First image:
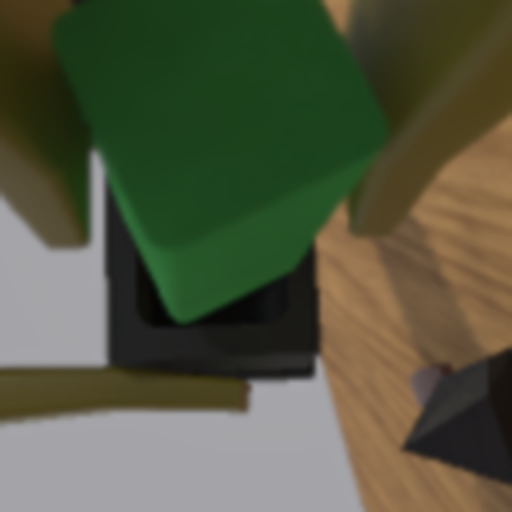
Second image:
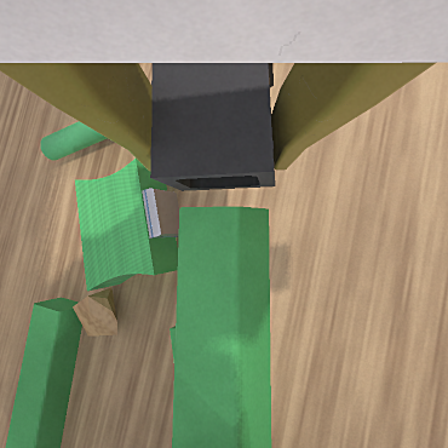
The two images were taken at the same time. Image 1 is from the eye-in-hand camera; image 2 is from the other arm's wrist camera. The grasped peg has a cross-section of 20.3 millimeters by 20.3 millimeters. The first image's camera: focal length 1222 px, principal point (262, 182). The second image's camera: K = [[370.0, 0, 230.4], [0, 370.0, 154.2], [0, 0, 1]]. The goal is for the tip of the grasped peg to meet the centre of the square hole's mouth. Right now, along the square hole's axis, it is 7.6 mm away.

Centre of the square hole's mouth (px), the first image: (210, 250)
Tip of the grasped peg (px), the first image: (209, 234)
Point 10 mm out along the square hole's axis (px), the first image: (209, 239)
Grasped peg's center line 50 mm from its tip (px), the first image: (213, 173)
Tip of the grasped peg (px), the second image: (225, 208)
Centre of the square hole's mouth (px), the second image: (220, 182)
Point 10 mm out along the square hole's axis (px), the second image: (221, 216)
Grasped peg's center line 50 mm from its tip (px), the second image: (223, 393)
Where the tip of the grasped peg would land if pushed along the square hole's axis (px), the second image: (224, 182)
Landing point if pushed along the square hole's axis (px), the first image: (210, 242)
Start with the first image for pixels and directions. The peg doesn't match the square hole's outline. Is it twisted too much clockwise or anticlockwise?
anticlockwise
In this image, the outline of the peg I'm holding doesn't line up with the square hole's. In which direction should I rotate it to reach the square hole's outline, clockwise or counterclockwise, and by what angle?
Clockwise, 24°.
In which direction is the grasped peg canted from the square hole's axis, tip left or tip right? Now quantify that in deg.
Left, 1 degree
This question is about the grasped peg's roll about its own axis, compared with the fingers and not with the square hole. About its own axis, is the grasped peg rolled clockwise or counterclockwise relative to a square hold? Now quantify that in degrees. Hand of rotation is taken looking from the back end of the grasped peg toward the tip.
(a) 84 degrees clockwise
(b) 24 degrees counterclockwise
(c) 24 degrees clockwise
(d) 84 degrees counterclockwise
b
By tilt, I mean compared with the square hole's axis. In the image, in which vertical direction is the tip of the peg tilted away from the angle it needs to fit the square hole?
Up
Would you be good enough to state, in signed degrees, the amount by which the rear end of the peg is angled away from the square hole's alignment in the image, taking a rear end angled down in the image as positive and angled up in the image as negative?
+2°
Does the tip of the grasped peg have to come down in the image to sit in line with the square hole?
Yes
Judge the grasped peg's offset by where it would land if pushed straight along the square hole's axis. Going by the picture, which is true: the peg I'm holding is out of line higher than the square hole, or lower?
higher
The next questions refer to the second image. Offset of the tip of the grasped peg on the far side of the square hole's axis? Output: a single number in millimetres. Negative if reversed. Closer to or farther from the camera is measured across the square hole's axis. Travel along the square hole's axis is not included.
0
